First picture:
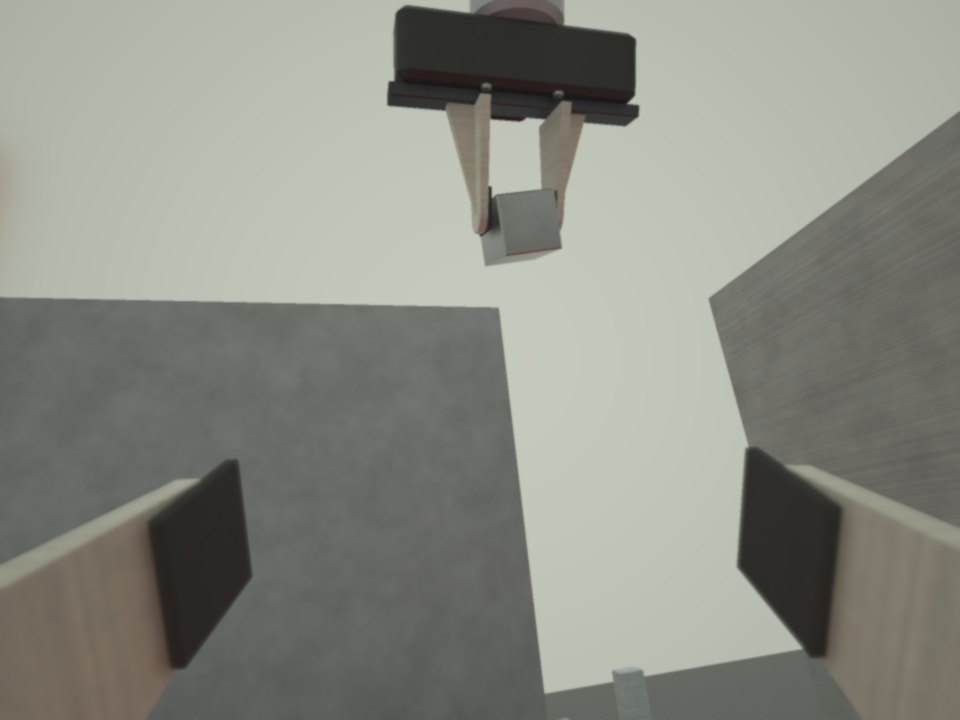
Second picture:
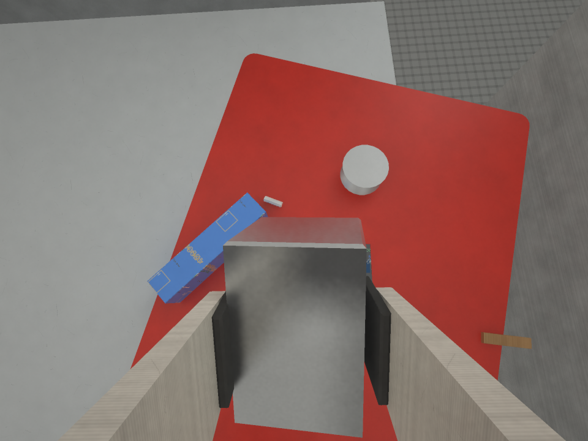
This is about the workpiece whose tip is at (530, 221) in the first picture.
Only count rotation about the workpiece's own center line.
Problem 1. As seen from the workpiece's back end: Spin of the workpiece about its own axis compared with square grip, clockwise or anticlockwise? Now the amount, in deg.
clockwise, 8.8°
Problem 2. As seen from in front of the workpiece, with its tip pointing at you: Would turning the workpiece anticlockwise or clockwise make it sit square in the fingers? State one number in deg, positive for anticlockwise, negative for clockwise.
-8.8
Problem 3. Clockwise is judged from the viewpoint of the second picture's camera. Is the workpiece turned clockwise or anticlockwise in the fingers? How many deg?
clockwise, 8.8°
